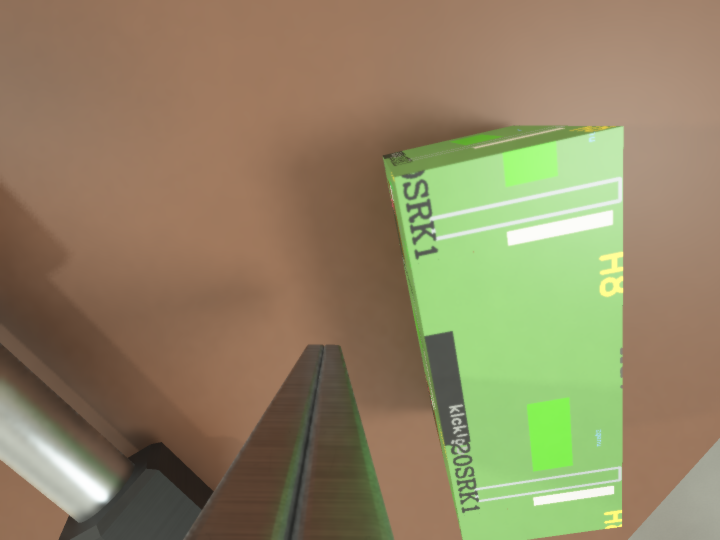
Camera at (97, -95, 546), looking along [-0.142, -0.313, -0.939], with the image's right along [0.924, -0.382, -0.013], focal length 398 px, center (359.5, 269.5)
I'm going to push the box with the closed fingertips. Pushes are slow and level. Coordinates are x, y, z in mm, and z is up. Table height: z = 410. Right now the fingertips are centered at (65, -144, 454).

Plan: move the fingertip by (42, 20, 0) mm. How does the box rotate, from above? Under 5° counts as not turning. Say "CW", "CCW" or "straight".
CW
